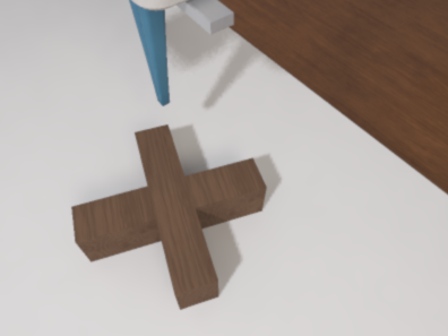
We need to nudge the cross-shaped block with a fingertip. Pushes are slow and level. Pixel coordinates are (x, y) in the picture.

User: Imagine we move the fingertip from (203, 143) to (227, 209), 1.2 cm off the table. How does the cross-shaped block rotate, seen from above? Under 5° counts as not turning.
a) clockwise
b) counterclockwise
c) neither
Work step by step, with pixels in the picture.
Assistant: In the picture, it goes mostly down.
The center of mass is at (173, 209).
The push's line passes right of the center of mass.
Pushing down, right of the center of mass, turns it clockwise.
Answer: a
